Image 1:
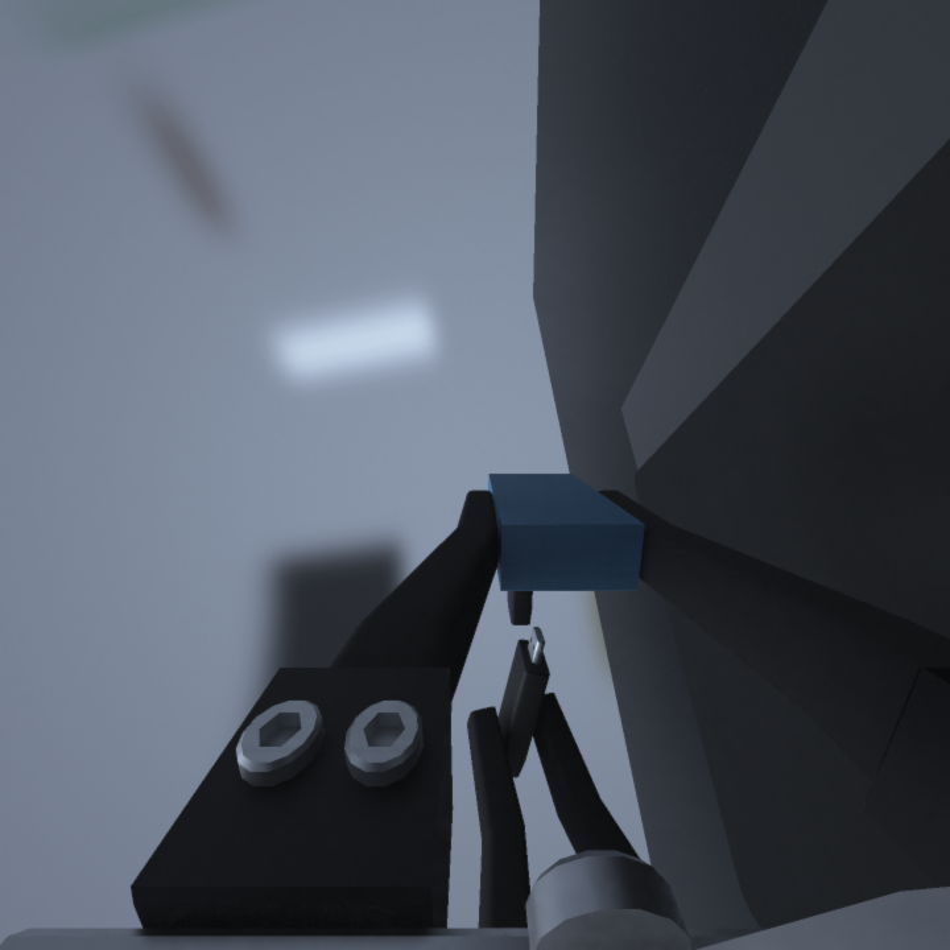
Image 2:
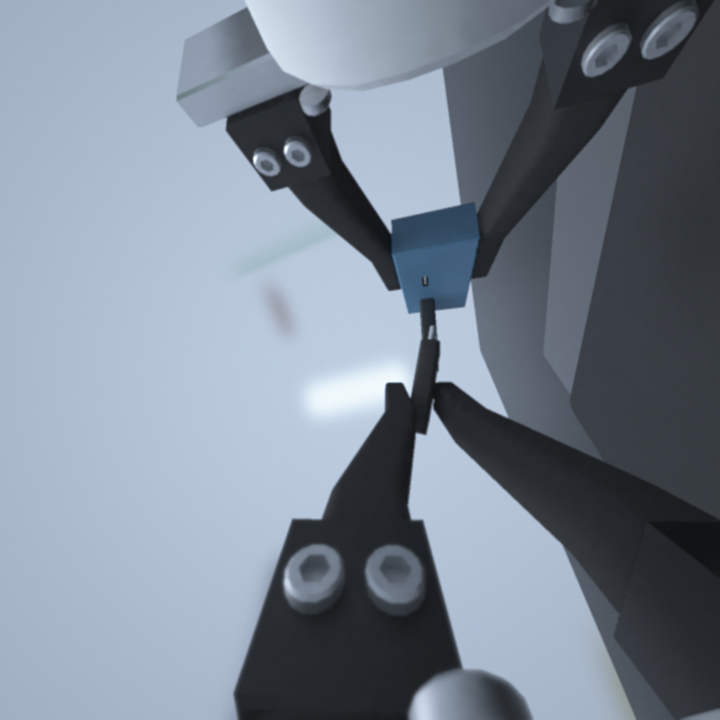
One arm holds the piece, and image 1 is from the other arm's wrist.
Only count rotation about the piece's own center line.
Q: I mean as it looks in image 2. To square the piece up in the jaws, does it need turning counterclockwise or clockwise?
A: Clockwise

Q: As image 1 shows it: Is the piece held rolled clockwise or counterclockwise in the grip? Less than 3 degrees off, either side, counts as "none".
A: Clockwise

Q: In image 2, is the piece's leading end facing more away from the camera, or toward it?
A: Away
